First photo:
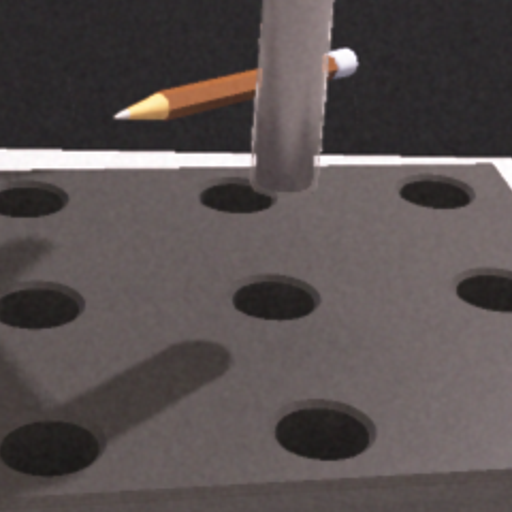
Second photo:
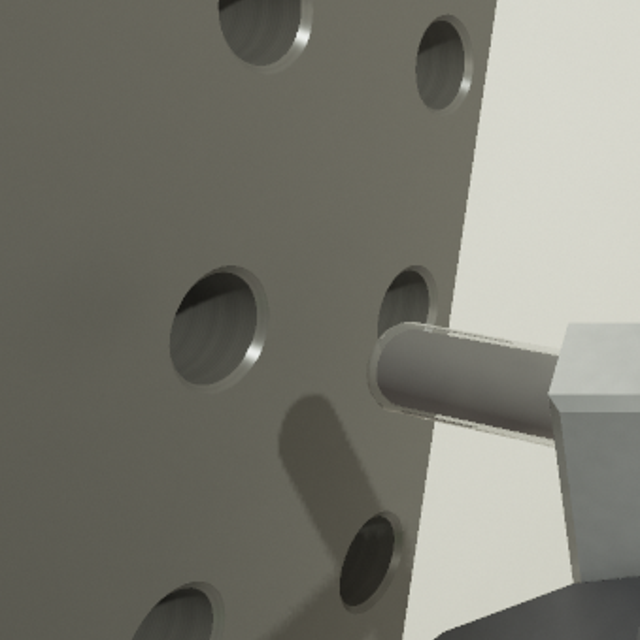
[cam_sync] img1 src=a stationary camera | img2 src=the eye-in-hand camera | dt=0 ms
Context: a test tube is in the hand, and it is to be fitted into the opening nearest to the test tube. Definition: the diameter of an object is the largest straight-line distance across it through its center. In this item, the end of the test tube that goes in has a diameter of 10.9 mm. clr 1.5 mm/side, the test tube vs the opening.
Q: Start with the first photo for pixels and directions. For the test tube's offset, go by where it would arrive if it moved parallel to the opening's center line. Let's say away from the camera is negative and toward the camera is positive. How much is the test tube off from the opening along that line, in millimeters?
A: +3.9 mm
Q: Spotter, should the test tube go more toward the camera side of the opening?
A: No
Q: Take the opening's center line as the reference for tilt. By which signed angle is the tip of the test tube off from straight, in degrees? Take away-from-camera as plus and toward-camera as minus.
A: -8°
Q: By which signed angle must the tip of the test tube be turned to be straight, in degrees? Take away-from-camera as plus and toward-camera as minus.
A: +8°
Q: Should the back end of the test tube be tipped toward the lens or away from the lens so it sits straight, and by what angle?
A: Toward the lens, 8°
